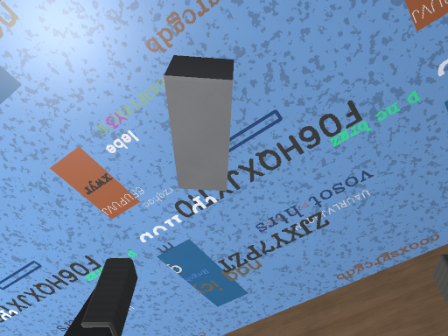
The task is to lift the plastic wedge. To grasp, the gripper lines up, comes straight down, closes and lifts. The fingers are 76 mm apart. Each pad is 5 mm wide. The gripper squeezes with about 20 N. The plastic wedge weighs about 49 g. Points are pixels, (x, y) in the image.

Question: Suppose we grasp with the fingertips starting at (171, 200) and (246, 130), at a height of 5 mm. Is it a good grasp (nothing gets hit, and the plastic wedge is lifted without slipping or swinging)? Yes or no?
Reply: No
